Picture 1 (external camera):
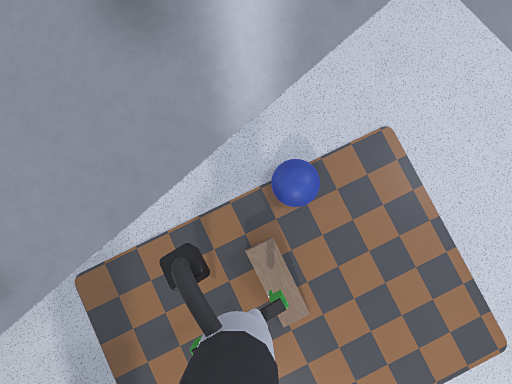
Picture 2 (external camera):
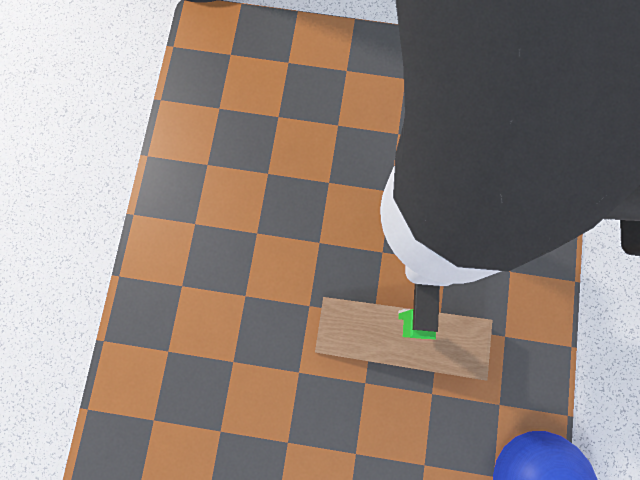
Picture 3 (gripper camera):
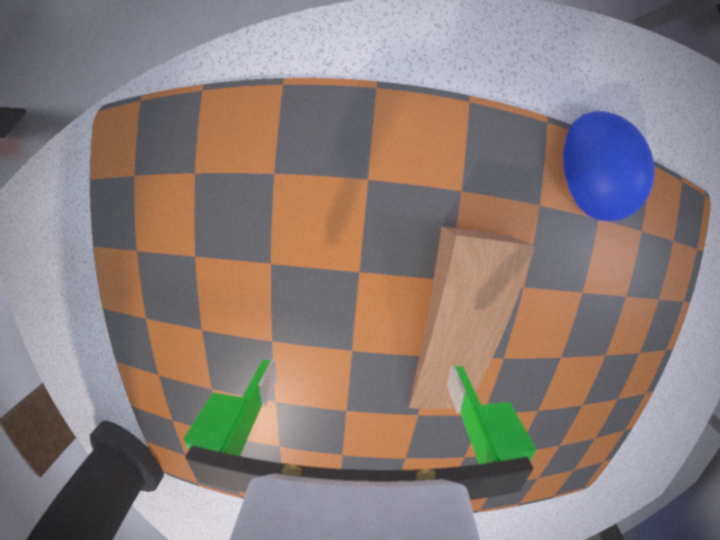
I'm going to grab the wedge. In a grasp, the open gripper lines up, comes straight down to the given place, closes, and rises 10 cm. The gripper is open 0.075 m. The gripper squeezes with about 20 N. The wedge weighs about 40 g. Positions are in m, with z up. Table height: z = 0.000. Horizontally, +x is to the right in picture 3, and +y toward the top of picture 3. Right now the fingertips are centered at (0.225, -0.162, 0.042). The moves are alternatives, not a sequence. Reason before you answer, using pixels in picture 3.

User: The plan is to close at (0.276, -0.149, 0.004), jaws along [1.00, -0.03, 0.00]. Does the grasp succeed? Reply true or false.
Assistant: Open fingertips: (391, 309) and (521, 310)
Their height above the table: 0.004 m
Way in: clear.
The fingers overlap it by 0.016 m from their tips.
Width at the pads: 0.039 m
Once gripped, the pads press on it head-on.
Weight: about 40 g
Center of mass: (468, 312), 0.002 m horizontally from the middle of where it's gripped
The pads can hold that.
Answer: true

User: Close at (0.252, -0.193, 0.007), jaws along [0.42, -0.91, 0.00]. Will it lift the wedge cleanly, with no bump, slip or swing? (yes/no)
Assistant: Open fingertips: (386, 331) and (430, 423)
Their height above the table: 0.007 m
Way in: clear.
The fingers overlap it by 0.002 m from their tips.
They meet a corner or a slope.
That's too steep for friction to hold.
Answer: no

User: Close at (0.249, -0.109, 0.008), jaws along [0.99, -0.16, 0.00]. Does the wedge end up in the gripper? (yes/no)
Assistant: Open fingertips: (336, 222) and (488, 249)
Their height above the table: 0.008 m
Way in: a finger hits the wedge at (506, 247).
Answer: no

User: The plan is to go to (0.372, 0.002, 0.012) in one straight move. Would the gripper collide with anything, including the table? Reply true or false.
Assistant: Path of the gripper's tip: (362, 375) to (616, 62)
Height above the table: 0.042 m to 0.012 m
After 0.123 m, a finger hits the dome at (610, 170).
Answer: true

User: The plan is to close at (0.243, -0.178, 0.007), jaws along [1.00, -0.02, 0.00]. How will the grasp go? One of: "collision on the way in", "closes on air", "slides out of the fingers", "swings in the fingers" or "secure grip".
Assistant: Open fingertips: (329, 359) and (463, 360)
Their height above the table: 0.007 m
Way in: a finger hits the wedge at (469, 358).
Answer: collision on the way in
